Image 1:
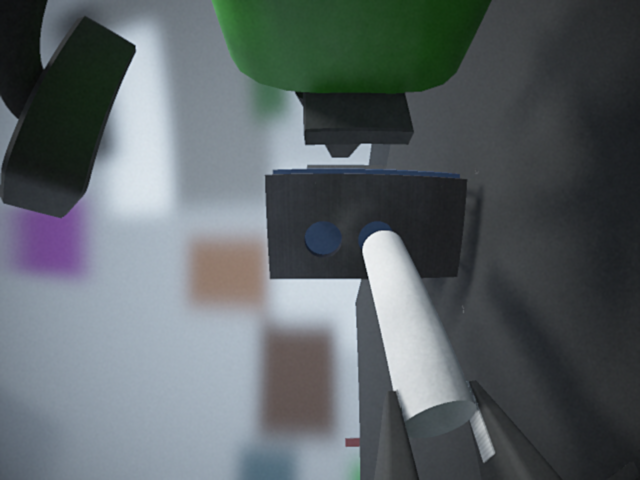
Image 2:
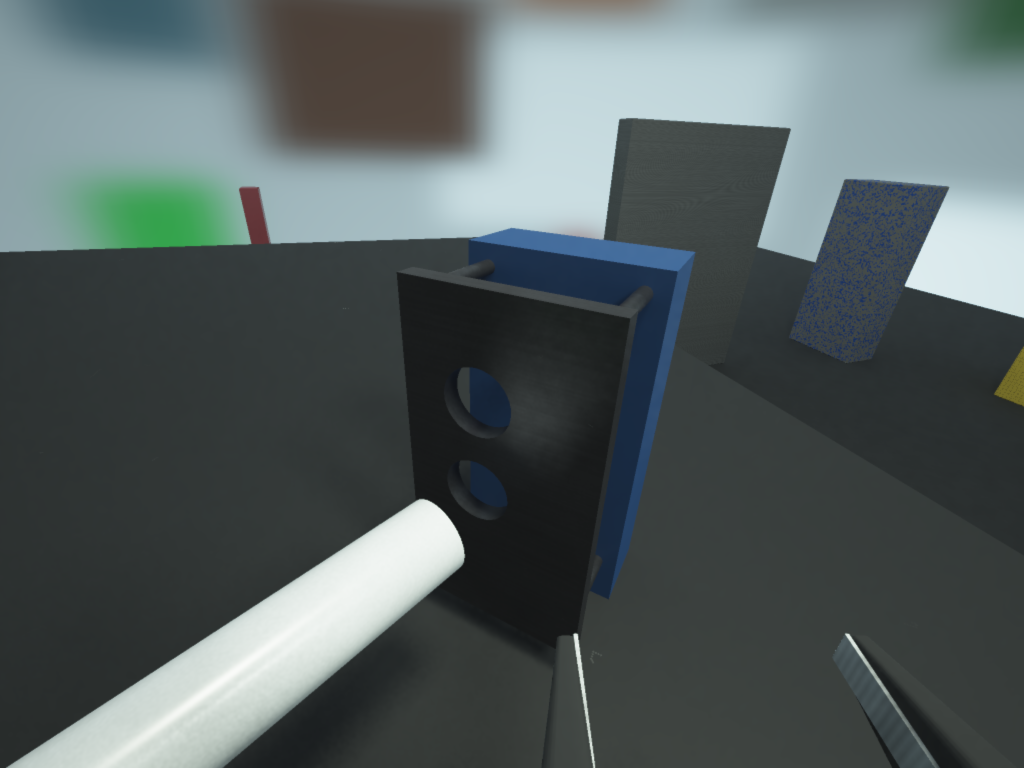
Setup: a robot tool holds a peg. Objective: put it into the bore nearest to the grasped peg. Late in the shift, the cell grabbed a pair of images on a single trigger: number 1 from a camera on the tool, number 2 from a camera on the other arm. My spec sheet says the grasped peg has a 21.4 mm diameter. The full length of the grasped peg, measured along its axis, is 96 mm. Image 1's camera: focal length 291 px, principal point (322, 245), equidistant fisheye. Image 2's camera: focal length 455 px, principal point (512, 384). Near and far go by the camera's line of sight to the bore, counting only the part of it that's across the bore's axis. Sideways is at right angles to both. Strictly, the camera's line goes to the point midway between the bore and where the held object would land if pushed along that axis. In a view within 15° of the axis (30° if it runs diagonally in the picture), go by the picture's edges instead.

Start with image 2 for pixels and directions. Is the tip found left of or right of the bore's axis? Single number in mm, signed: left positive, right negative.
-0.1
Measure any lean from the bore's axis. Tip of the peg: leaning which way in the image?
Right
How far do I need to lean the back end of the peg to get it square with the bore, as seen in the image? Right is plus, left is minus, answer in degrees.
10°
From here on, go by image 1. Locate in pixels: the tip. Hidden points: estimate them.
(383, 249)
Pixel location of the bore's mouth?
(376, 239)
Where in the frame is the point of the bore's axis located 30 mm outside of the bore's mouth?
(387, 255)
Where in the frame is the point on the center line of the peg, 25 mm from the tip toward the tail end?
(393, 276)
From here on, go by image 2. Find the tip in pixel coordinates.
(437, 534)
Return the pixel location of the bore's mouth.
(476, 490)
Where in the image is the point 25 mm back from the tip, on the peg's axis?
(356, 594)
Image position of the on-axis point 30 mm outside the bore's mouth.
(413, 559)
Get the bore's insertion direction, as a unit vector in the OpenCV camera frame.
[0.47, -0.40, 0.78]
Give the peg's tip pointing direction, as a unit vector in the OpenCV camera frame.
[0.65, -0.34, 0.68]
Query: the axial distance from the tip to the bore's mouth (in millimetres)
20.3
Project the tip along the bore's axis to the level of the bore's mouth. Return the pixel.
(476, 490)
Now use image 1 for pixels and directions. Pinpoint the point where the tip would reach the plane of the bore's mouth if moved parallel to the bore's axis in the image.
(376, 239)
